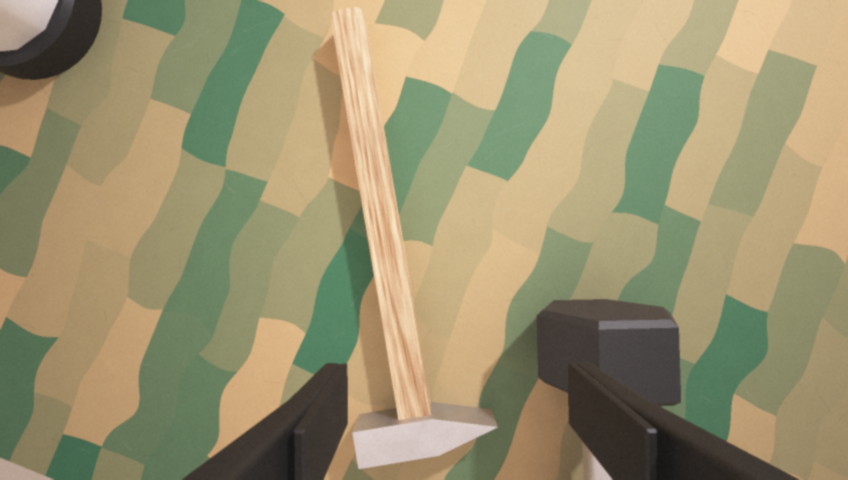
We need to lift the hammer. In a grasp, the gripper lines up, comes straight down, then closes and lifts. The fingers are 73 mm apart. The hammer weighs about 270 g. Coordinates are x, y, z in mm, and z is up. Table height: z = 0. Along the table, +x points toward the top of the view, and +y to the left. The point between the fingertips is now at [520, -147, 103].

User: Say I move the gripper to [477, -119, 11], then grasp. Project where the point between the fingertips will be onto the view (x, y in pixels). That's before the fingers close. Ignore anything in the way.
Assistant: [396, 396]

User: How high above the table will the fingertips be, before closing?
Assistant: 11 mm

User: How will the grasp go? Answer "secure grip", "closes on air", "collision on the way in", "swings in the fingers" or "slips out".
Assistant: secure grip

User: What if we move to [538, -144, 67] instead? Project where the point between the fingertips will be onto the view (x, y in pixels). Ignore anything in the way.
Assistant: [441, 314]

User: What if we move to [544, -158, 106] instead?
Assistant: [489, 321]

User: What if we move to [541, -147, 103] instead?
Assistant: [457, 327]

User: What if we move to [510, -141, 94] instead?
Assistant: [436, 409]

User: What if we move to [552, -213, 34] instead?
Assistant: [569, 275]

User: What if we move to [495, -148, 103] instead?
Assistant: [457, 467]

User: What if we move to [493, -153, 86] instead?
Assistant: [468, 442]

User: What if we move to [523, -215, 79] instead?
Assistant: [619, 357]
